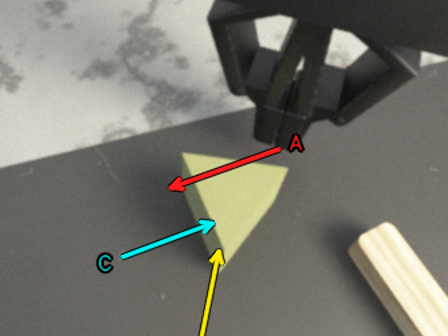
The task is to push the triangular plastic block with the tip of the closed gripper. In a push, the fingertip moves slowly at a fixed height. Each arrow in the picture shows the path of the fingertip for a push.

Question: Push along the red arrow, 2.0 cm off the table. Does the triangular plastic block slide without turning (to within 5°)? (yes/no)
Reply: no
